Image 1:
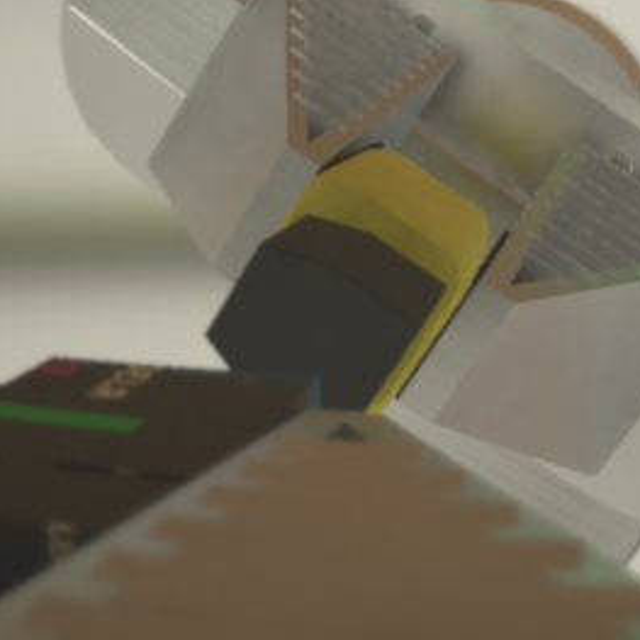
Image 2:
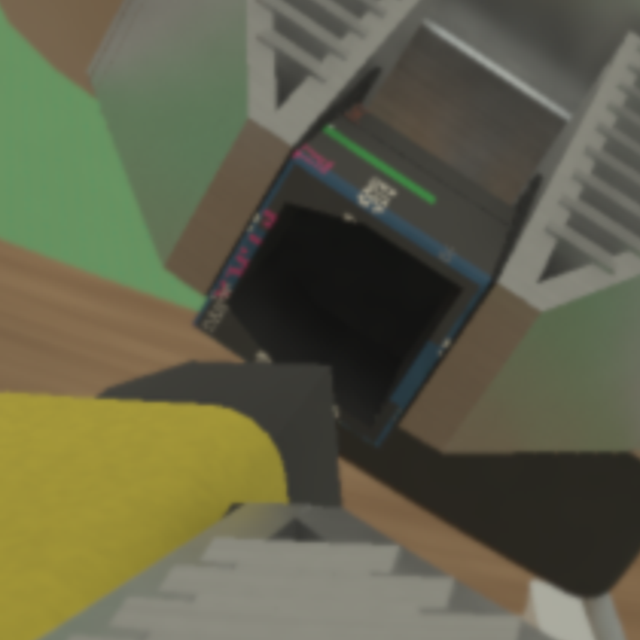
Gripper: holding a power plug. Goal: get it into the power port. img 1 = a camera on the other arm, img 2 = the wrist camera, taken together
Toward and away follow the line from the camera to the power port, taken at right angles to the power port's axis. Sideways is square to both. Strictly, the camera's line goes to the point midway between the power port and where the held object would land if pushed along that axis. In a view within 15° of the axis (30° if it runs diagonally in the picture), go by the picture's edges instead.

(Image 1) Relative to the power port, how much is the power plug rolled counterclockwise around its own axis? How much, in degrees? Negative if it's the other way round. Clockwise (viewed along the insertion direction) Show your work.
Across its leading end, its midline runs from (230, 290) to (377, 394)
Matched to the power port, that would run from (218, 339) to (391, 345)
So it's rolled about 35° counterclockwise
Answer: +35
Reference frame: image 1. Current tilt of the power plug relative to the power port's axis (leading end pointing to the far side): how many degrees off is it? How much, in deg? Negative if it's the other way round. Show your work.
Leading end at (303, 342)
30 mm back along its center line: (375, 268)
If it were straight, that would be at (385, 267)
The difference has a component of 7.4 px to the far side
At about 8.83 px/mm, that's 7.4 / 8.83 = 0.8 mm
Its tail end leans asin(0.8 / 30) = 2° that way, so its leading end points to the near side
Answer: -2
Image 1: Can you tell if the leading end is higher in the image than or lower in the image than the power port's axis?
Higher
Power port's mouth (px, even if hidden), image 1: (195, 493)
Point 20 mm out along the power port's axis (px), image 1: (289, 395)
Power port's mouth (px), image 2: (334, 306)
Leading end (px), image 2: (226, 465)
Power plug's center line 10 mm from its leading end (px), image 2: (172, 534)
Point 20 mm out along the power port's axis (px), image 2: (268, 402)
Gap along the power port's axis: 24.6 mm
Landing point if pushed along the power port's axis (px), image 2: (315, 336)
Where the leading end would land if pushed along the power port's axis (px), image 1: (189, 448)
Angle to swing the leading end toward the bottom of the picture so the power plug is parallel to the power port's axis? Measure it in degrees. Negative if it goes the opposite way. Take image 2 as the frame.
-1
